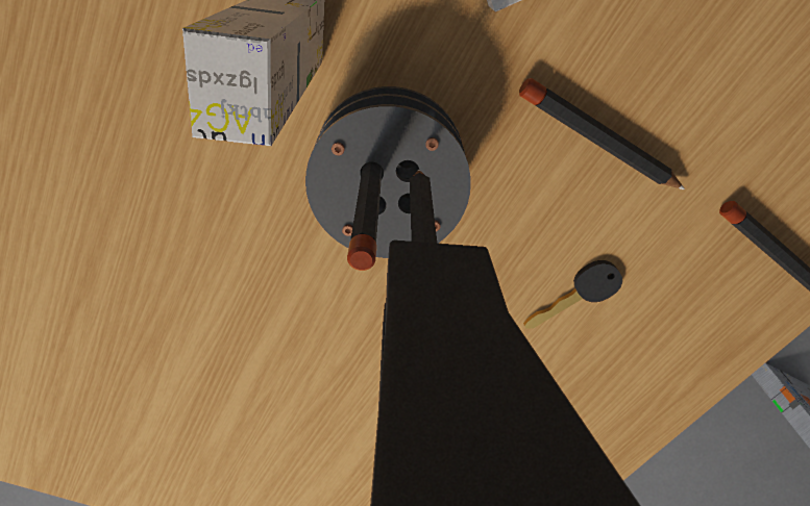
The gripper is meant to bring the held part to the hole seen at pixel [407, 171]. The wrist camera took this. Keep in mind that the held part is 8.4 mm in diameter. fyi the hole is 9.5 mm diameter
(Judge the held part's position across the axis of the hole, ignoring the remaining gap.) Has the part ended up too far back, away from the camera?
No
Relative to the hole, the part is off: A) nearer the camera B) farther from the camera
A
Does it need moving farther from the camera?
Yes.
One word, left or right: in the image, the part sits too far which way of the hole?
right
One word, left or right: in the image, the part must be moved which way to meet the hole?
left
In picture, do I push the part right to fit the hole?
No
